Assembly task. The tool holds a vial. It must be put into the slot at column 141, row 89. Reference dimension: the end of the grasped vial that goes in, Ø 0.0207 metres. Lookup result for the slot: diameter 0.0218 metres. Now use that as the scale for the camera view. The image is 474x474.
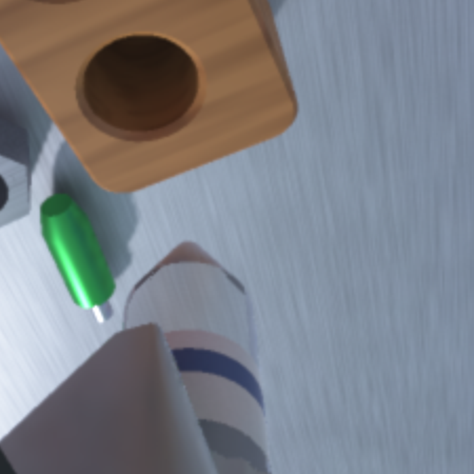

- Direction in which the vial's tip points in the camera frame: [0.02, -0.54, 0.84]

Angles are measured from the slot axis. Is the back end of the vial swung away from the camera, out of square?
No

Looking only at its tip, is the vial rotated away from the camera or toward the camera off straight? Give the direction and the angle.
Away from the camera, 13°
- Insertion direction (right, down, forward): [-0.07, -0.71, 0.70]

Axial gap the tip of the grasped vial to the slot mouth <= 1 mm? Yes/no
No

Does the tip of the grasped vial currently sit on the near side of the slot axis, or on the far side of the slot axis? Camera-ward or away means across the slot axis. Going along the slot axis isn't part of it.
Far side

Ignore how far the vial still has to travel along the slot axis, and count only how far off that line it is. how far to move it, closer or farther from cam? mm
closer, 14.9 mm
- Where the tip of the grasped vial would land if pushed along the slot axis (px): [175, 149]
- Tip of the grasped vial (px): [188, 253]

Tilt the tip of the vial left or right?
Left

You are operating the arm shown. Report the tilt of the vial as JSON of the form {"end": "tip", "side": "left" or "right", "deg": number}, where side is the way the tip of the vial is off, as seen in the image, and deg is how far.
{"end": "tip", "side": "right", "deg": 4}
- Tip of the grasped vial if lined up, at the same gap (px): [151, 193]
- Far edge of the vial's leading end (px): [189, 265]
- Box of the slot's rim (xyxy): [83, 38, 199, 135]
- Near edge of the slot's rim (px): [135, 39]
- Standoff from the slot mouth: 29.1 mm
